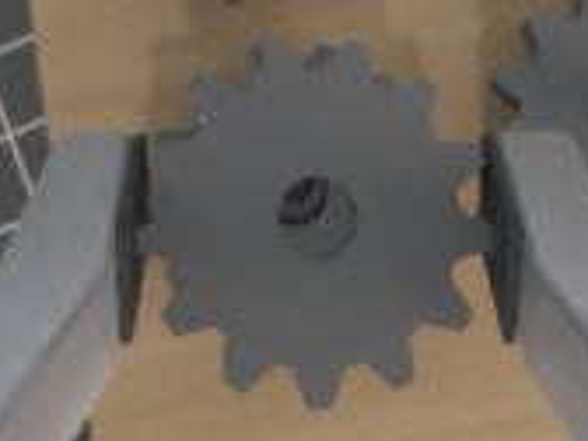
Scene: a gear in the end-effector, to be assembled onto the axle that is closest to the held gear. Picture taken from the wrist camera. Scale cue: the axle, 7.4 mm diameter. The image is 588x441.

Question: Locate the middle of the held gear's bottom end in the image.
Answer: (311, 217)

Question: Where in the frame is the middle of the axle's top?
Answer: (294, 183)

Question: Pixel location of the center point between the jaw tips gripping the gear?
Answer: (314, 184)

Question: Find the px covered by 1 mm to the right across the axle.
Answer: 8.0

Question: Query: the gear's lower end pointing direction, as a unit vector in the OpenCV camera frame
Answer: [-0.07, 0.24, 0.97]

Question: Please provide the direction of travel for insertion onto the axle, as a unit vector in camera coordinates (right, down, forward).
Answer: [0.00, 0.30, 0.95]

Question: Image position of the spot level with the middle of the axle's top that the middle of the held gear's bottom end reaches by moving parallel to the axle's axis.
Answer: (310, 221)

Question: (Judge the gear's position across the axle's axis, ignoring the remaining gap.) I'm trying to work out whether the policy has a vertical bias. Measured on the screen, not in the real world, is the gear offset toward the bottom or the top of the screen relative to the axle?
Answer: Bottom

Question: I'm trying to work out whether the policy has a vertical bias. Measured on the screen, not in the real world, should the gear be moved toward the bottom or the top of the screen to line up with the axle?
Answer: Top

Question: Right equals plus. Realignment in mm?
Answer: -1.9 mm

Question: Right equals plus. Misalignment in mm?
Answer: 1.9 mm

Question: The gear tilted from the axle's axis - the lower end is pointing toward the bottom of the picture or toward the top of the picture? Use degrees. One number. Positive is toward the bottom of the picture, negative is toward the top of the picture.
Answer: -4

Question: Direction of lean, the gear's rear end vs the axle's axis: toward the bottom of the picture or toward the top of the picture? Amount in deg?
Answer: down, 4°
